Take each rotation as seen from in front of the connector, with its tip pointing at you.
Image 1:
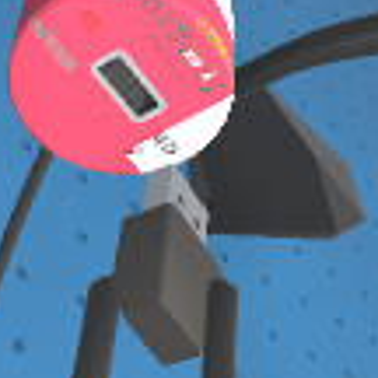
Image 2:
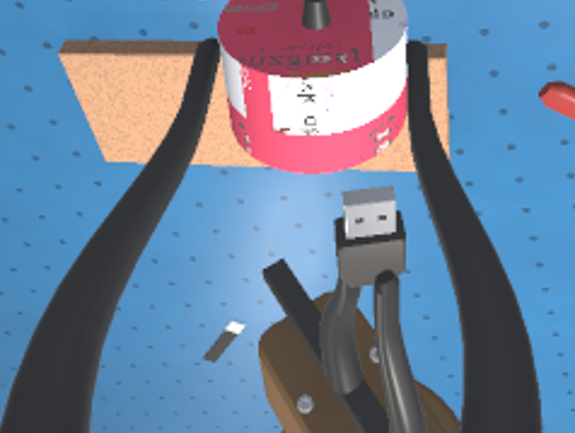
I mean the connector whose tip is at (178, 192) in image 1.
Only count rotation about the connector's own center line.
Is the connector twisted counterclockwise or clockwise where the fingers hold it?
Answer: clockwise
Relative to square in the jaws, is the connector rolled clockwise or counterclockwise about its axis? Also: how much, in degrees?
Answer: clockwise, 26 deg
